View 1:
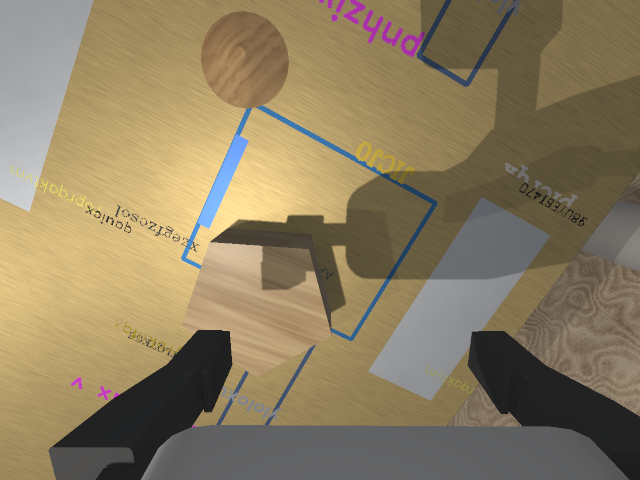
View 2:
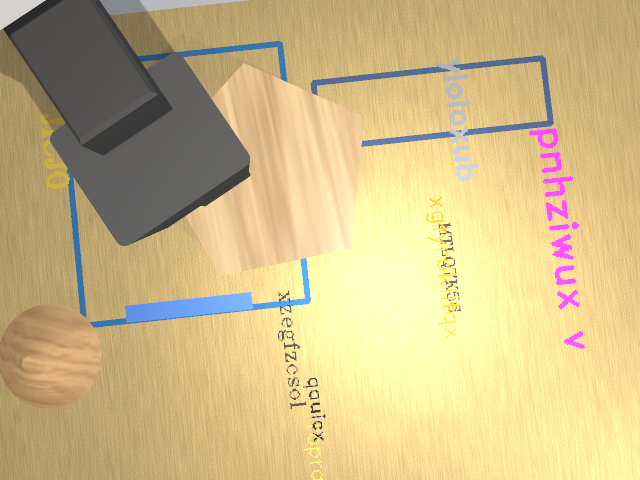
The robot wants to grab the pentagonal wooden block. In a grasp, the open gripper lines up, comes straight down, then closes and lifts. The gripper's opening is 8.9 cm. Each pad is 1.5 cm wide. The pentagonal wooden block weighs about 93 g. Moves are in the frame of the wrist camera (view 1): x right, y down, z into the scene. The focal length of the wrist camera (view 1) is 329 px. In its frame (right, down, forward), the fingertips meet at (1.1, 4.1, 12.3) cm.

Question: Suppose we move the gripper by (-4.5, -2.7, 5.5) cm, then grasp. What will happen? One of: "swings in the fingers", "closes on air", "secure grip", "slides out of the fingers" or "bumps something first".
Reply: secure grip

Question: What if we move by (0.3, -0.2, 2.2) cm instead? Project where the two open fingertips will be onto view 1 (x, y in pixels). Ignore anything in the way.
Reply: (251, 327) and (452, 327)

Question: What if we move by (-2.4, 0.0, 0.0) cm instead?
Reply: (167, 347) and (404, 348)
